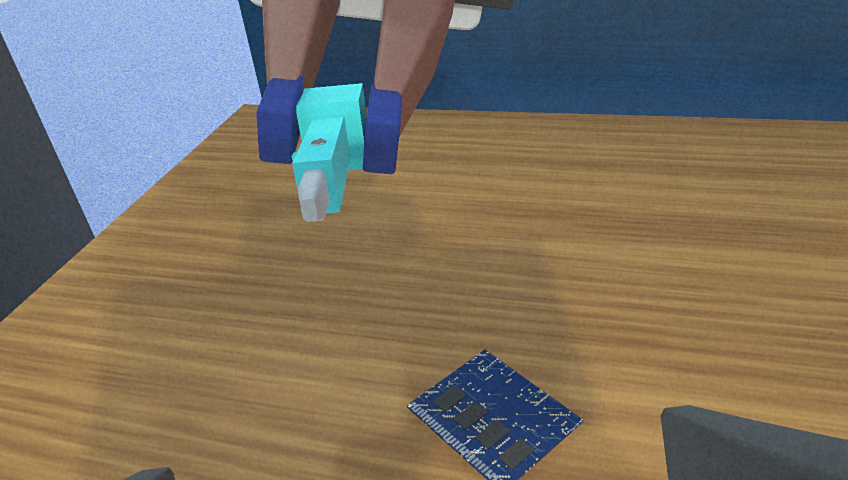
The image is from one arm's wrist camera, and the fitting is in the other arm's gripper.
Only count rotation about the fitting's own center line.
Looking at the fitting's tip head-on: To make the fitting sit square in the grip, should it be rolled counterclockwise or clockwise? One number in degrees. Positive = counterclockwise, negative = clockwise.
-11.5
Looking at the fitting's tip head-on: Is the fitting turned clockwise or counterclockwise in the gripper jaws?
counterclockwise
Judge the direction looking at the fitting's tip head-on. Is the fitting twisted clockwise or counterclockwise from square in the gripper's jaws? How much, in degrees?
11.5 degrees counterclockwise
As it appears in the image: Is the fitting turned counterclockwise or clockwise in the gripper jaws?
counterclockwise
